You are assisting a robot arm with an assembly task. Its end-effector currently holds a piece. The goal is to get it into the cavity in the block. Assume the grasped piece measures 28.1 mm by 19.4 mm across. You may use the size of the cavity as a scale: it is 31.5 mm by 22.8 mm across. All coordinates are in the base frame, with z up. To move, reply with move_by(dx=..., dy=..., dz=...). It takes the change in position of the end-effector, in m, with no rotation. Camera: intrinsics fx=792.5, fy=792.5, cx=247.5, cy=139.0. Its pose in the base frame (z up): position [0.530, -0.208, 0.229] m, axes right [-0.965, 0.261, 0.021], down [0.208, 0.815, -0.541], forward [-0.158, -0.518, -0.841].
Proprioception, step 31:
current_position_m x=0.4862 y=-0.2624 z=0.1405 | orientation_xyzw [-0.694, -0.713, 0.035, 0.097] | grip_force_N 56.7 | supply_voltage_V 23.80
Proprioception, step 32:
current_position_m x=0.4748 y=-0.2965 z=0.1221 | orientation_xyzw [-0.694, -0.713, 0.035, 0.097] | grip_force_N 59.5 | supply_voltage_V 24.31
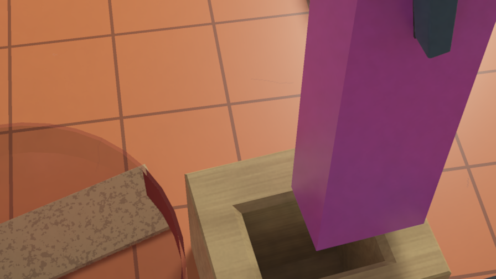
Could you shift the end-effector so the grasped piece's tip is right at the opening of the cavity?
move_by(dx=0.0111, dy=0.0012, dz=-0.0076)
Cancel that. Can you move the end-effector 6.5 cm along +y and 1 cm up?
move_by(dx=0.0000, dy=0.0650, dz=0.0100)
